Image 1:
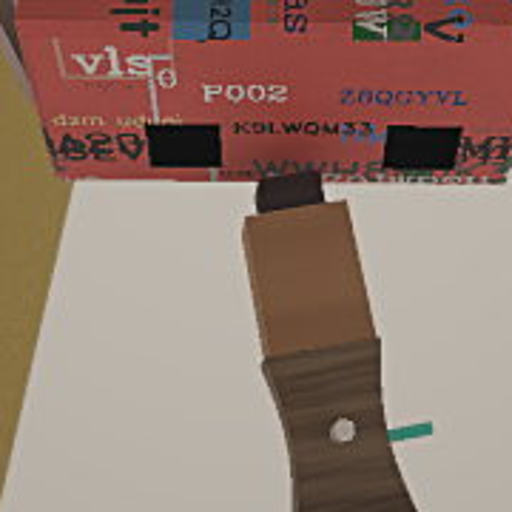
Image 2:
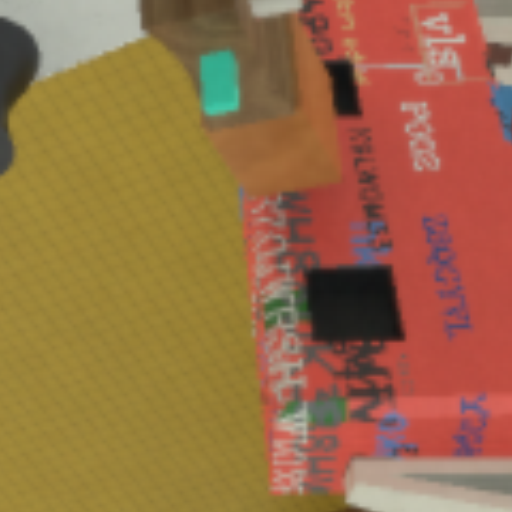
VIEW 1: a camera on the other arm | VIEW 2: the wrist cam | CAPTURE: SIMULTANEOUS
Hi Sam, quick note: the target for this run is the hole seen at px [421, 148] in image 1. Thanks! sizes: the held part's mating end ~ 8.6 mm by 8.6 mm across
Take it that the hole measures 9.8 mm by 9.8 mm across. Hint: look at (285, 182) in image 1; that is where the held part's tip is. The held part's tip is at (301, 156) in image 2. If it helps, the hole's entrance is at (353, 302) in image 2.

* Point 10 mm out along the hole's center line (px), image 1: (427, 209)
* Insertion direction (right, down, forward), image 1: [0.01, -0.75, 0.66]
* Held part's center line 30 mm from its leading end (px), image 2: (228, 32)
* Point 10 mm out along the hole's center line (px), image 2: (358, 247)
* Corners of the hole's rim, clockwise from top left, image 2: (304, 268), (389, 265), (403, 338), (315, 341)
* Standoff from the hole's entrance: 3.3 mm
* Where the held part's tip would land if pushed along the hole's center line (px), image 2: (300, 174)
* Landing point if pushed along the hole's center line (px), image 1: (285, 163)

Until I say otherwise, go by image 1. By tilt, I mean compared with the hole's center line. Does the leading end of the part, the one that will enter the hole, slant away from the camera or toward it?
toward

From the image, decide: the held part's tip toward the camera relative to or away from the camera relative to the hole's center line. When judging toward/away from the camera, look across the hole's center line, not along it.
Away

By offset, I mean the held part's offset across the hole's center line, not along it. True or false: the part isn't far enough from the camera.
False

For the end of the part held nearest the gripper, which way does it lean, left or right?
right

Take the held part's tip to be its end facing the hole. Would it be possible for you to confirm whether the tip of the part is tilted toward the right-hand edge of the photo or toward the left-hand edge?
It is tilted toward the left-hand edge.

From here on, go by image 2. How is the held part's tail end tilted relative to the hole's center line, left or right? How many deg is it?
Left, 16°

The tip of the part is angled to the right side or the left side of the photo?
It is angled to the right side.
